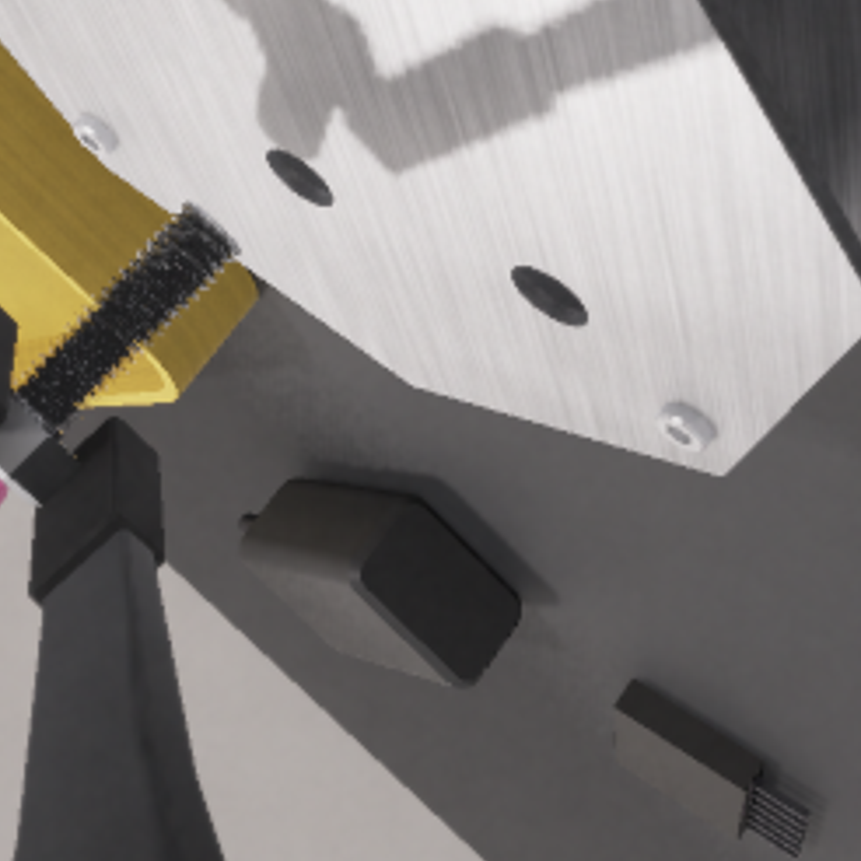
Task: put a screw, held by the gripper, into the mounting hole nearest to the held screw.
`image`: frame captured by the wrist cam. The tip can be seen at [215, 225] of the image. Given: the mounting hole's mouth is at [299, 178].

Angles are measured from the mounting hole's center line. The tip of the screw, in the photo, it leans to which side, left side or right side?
right
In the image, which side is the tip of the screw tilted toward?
Right
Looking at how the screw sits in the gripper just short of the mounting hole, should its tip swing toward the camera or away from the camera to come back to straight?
Its tip should swing 12° away from the camera.
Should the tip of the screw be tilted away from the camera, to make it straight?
Yes
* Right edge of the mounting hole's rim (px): [332, 205]
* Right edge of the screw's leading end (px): [242, 251]
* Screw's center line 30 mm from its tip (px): [5, 441]
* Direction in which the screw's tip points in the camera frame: [0.69, -0.71, 0.11]
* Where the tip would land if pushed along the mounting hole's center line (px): [270, 159]
